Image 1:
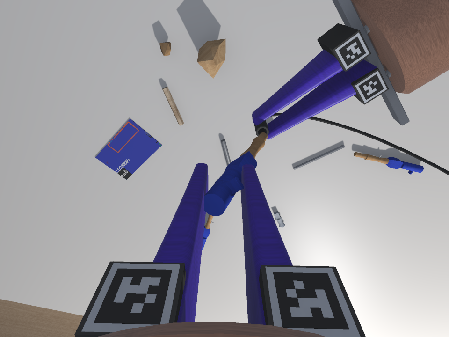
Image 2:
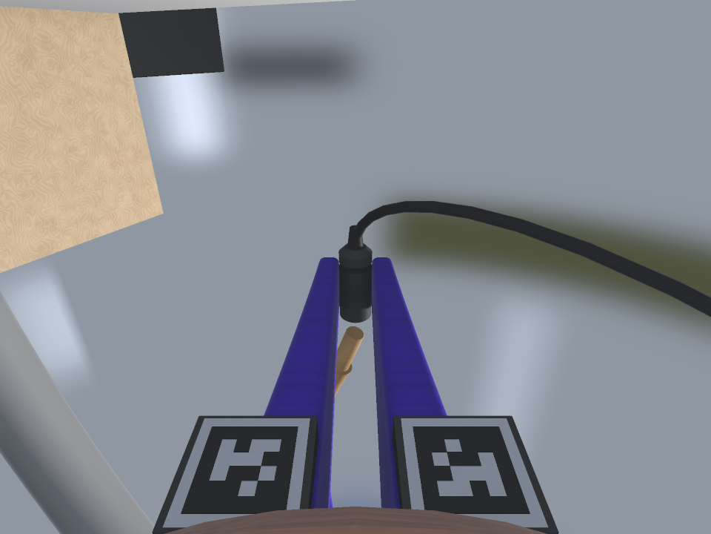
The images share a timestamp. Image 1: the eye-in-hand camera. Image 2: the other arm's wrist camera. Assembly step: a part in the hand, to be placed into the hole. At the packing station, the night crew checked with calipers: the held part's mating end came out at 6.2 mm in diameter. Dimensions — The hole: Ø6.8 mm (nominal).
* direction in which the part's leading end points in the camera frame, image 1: [0.33, -0.37, 0.87]
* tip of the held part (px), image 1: [263, 136]
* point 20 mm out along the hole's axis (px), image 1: [265, 144]
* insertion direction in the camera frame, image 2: [0.00, -0.88, -0.47]
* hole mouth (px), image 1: [262, 132]
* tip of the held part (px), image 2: [355, 332]
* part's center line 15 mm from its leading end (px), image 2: [341, 362]
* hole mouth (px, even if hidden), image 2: [355, 314]
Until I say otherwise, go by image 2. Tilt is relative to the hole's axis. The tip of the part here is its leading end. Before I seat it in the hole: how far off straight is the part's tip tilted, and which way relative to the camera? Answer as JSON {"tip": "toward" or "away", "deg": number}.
{"tip": "toward", "deg": 9}
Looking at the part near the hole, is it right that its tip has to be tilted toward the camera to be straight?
No
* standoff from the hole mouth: 7 mm
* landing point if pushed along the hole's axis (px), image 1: [262, 132]
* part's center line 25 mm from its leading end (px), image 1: [255, 146]
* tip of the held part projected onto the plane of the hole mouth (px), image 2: [355, 314]
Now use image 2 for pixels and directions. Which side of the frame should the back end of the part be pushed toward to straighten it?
Right
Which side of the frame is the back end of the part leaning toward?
Left
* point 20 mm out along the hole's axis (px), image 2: [355, 363]
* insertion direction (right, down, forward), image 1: [0.01, -0.54, 0.84]
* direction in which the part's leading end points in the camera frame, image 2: [0.32, -0.76, -0.56]
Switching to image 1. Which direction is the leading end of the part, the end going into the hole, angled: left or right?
right
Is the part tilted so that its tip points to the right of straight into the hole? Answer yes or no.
yes
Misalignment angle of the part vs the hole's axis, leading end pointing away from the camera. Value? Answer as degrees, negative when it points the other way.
14
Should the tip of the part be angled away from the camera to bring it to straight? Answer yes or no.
no
